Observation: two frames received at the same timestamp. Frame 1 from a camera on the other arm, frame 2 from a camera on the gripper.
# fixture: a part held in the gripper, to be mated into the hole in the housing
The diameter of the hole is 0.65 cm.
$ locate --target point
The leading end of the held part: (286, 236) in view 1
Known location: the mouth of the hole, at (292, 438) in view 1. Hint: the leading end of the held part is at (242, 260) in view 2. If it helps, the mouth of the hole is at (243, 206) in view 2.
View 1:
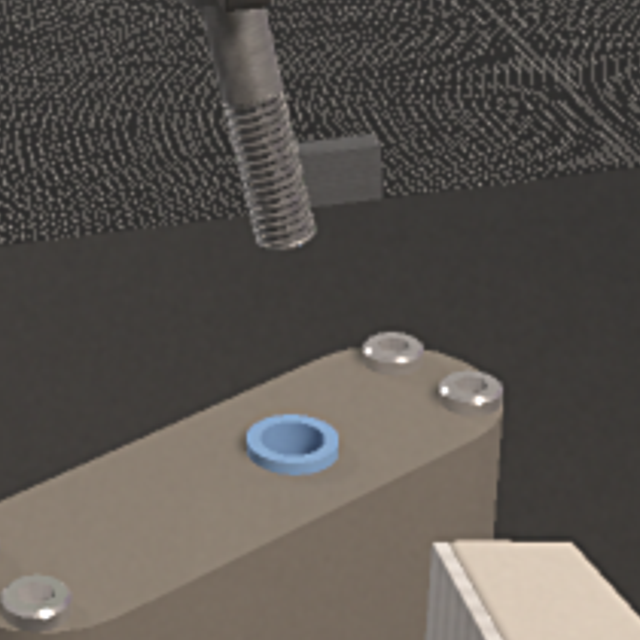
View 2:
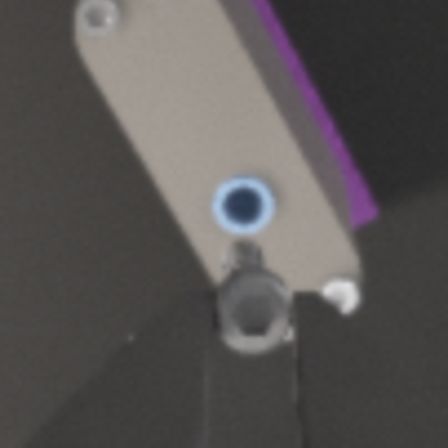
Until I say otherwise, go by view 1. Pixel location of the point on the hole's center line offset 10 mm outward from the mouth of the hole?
(294, 352)
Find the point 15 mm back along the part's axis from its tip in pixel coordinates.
(253, 96)
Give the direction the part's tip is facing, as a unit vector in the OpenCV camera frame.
[0.27, 0.86, 0.42]
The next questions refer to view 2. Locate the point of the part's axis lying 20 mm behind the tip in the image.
(249, 292)
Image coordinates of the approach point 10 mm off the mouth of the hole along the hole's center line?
(242, 231)
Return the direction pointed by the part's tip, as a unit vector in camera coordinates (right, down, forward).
[0.05, -0.21, 0.98]
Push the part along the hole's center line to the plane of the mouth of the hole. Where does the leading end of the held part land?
(244, 200)
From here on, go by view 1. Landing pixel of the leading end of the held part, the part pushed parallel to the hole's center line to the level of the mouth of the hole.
(282, 439)
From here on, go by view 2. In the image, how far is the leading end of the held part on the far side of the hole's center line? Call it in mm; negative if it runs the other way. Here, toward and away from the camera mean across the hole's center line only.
-1.0
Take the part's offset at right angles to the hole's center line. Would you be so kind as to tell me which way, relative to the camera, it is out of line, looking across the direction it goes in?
Toward the camera
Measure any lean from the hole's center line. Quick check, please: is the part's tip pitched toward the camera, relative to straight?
No
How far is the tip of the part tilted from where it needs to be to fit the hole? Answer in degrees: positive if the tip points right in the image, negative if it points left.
-3°
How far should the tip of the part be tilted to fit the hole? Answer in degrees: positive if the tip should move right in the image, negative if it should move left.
+3°
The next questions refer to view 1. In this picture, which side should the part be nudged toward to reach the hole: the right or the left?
It should be nudged toward the right.
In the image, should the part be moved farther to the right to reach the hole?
Yes
